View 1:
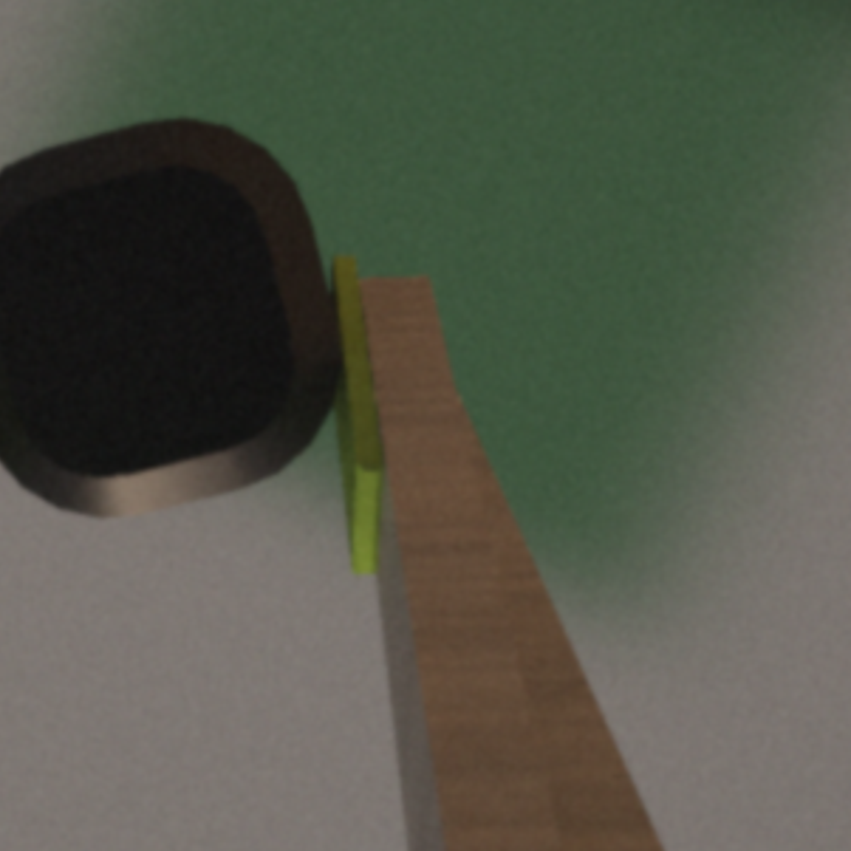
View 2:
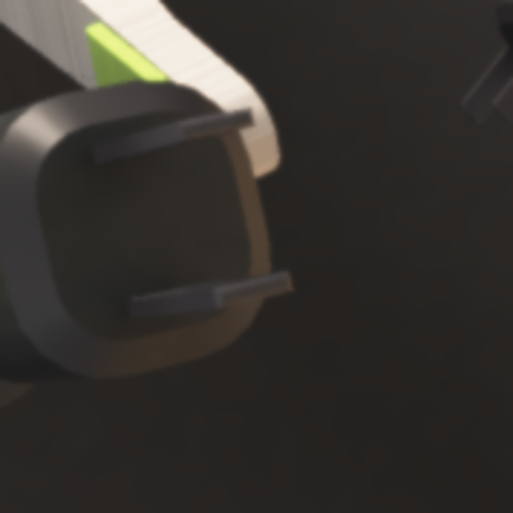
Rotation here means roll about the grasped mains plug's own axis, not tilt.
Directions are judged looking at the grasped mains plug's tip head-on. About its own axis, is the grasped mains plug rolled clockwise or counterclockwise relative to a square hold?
clockwise
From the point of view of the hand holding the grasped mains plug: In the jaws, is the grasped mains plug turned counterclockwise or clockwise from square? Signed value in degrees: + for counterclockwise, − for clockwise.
+13
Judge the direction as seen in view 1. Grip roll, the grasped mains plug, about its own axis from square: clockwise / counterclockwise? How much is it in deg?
13 degrees counterclockwise
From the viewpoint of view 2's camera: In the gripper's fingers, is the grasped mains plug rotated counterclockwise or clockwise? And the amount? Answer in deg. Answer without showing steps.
13 degrees clockwise
